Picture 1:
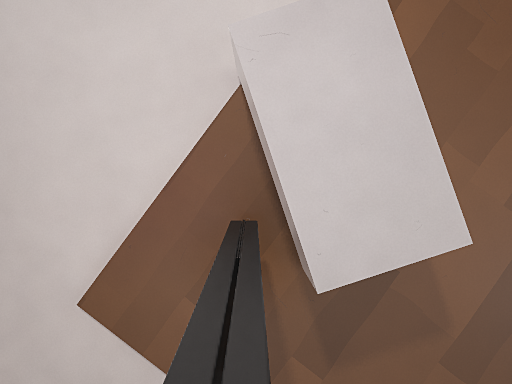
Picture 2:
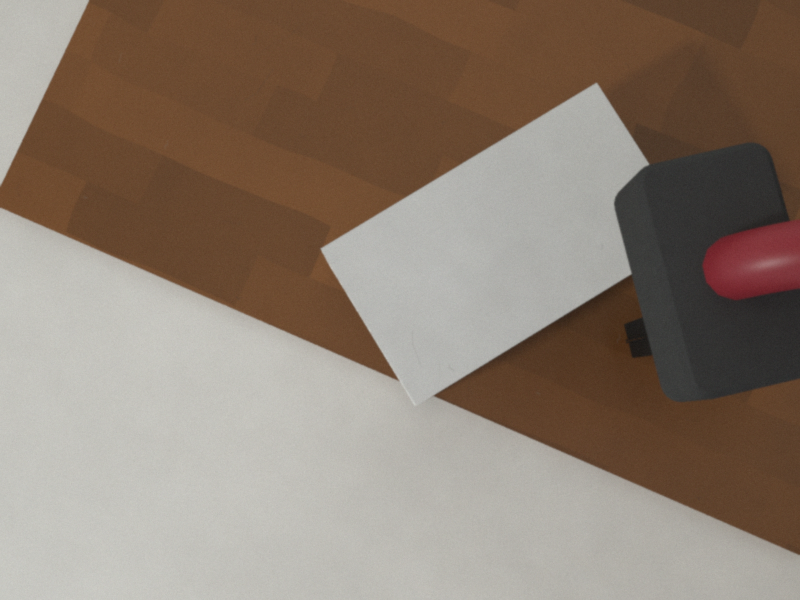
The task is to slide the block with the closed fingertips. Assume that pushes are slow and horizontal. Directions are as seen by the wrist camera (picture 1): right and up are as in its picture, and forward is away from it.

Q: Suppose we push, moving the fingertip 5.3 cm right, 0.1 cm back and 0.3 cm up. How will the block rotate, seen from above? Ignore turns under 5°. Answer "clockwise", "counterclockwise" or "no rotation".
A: counterclockwise

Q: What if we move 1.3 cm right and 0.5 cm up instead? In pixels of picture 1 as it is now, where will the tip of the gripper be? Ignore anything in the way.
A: (272, 223)

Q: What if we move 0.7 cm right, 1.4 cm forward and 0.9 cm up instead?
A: (259, 213)

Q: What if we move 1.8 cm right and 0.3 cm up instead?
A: (283, 227)

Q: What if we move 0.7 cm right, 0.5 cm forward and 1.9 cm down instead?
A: (259, 271)
